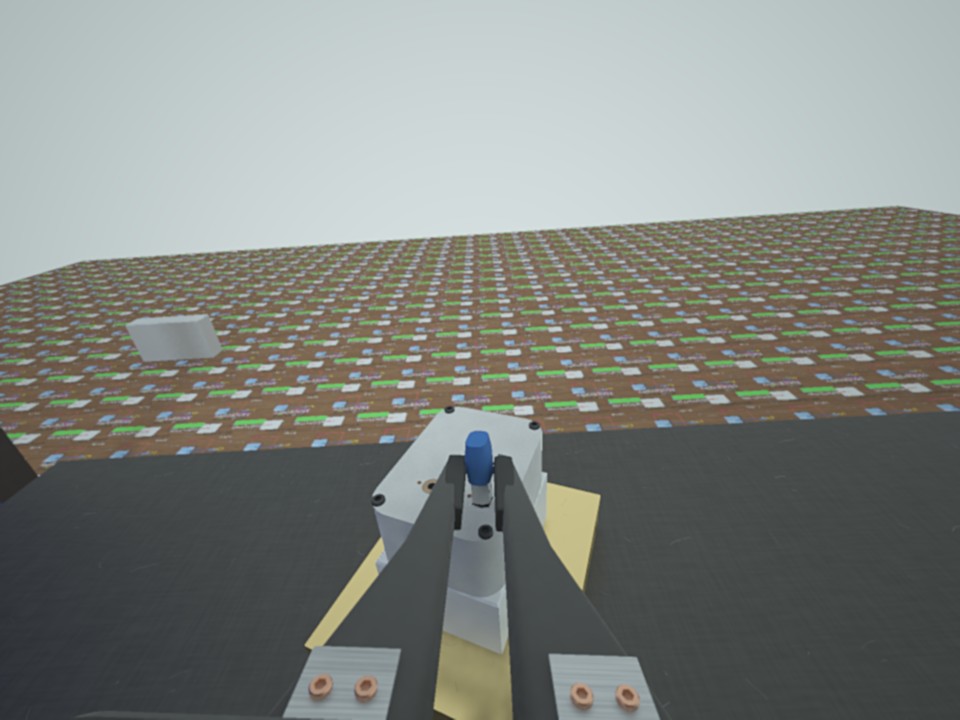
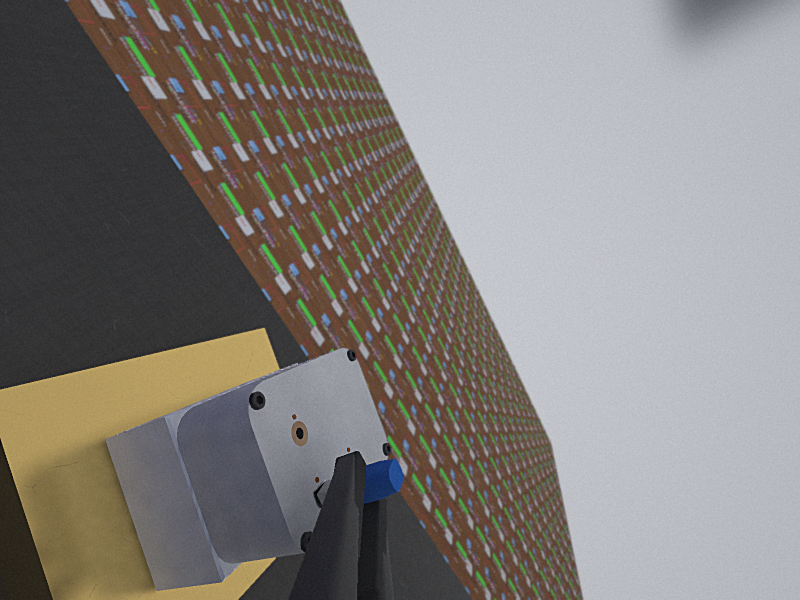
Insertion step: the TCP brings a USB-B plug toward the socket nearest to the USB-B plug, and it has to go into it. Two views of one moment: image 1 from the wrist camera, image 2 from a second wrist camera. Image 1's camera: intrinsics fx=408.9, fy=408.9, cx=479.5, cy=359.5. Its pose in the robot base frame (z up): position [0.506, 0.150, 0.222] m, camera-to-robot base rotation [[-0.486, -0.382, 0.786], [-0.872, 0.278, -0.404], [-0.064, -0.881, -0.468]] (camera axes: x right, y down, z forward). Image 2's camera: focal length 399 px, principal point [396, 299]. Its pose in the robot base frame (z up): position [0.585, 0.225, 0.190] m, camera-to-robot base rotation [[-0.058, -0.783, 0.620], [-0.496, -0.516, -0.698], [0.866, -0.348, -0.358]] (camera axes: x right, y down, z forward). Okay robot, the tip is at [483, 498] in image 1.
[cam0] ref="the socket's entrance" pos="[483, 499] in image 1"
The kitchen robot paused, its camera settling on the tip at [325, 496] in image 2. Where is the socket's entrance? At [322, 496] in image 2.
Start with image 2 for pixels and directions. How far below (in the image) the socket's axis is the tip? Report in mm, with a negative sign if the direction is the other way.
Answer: 0

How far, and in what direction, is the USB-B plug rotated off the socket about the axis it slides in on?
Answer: 8 degrees counterclockwise

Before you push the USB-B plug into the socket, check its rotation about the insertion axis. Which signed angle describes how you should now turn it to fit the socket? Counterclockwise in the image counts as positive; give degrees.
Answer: -8°
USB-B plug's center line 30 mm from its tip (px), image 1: [477, 440]
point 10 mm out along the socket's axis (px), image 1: [481, 482]
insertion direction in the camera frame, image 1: [0.06, 0.88, 0.47]
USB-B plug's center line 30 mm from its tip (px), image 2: [393, 475]
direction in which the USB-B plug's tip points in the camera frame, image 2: [-0.87, 0.39, 0.30]
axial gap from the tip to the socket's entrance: 1 mm
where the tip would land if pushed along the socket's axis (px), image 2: [323, 496]
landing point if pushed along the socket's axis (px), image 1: [483, 499]

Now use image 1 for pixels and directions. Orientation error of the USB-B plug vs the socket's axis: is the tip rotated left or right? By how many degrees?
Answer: right, 1°
